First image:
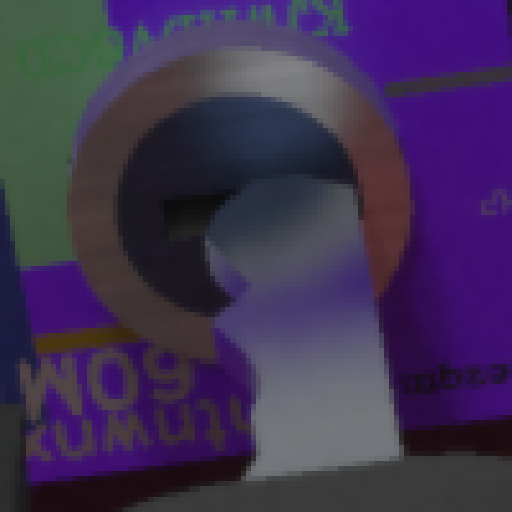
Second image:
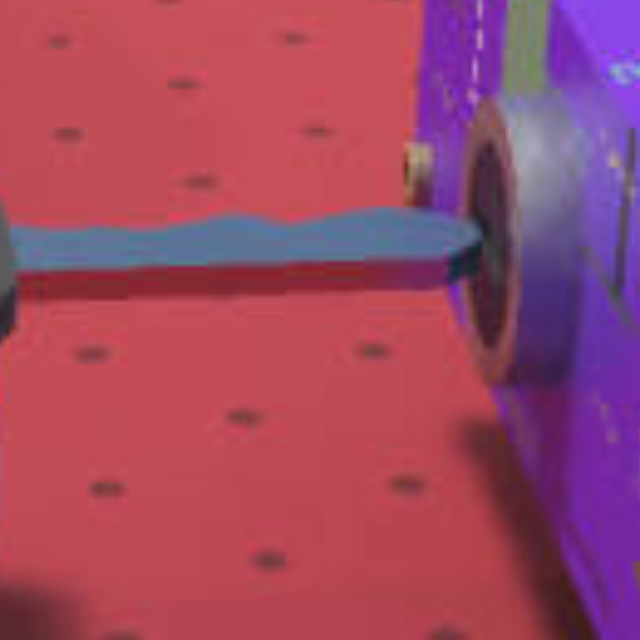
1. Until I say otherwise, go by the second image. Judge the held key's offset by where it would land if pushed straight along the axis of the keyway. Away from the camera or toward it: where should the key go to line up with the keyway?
Away from it
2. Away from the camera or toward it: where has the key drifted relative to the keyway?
Toward it
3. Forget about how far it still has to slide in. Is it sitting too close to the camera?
Yes
